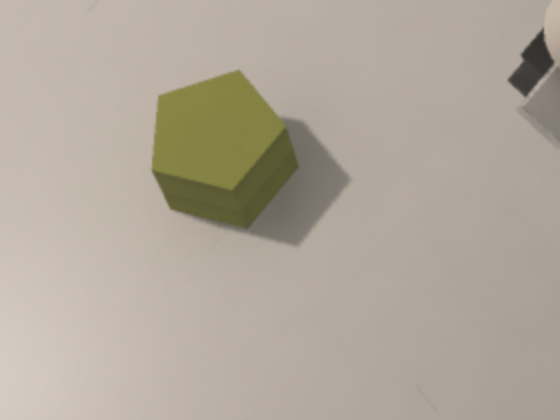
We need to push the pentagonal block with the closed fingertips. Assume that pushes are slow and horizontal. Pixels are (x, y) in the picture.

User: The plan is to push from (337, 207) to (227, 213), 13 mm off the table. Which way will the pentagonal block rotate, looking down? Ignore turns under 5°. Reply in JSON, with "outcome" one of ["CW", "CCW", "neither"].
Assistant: {"outcome": "CW"}
